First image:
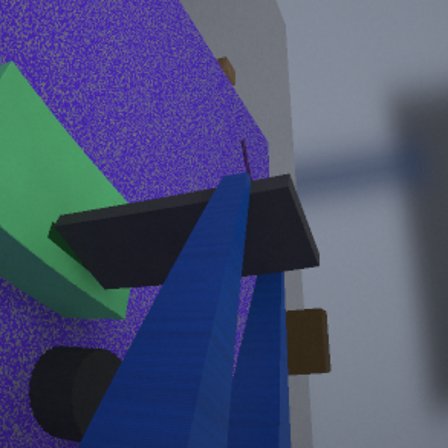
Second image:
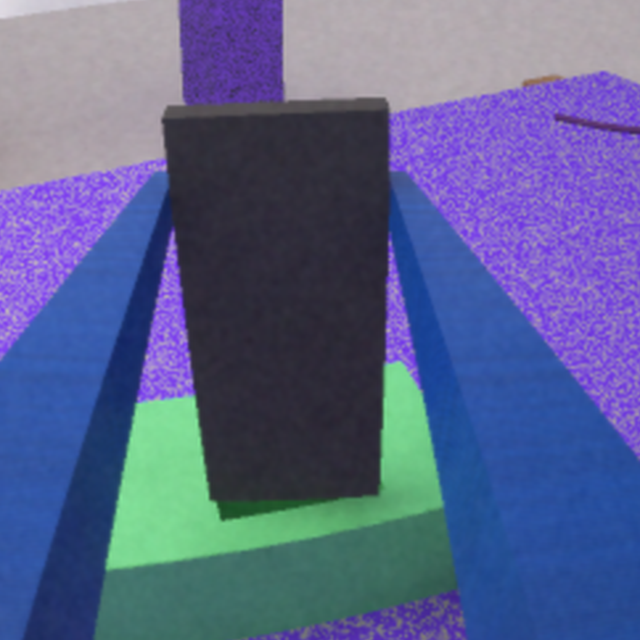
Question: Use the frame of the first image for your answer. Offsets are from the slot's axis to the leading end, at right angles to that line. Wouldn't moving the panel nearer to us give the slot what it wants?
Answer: No
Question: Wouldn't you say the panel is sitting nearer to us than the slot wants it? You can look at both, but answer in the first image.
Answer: Yes
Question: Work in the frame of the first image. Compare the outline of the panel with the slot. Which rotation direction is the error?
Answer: Clockwise
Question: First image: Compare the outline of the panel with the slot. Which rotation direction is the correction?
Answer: Counterclockwise
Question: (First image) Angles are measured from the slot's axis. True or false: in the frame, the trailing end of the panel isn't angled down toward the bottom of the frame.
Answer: True
